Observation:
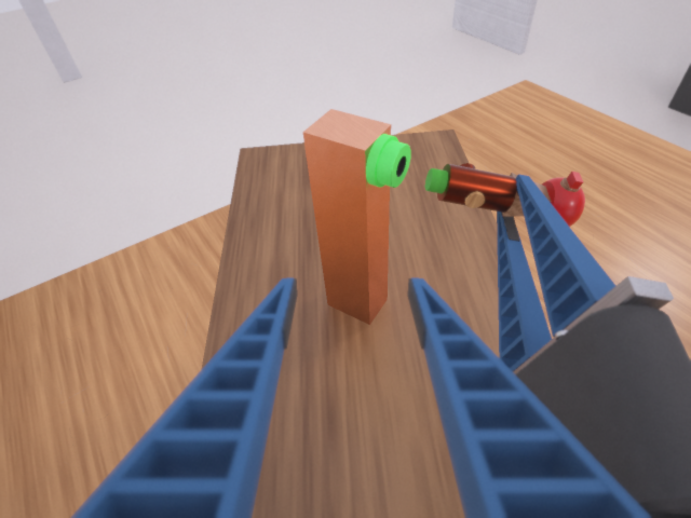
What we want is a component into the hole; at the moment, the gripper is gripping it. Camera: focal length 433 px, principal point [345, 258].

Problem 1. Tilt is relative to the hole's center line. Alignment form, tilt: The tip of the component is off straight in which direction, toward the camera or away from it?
The tip is off straight by 32° toward the camera.
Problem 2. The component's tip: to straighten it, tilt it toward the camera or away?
Away, by 32°.
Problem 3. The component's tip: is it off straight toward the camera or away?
Toward, by 32°.
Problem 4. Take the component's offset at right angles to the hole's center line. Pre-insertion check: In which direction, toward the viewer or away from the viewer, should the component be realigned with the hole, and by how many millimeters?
Away from the viewer, 18.3 mm
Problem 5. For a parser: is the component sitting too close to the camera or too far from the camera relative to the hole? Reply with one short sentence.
It is too close to the camera.
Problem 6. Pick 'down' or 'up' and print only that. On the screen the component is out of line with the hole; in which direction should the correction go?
up
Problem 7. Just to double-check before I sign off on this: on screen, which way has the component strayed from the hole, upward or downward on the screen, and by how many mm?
Downward, 2.0 mm
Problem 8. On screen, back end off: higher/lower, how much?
Higher, 6°
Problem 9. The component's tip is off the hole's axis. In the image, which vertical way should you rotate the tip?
Up
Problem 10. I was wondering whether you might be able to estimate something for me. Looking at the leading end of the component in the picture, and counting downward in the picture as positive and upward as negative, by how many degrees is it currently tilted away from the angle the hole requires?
+6°
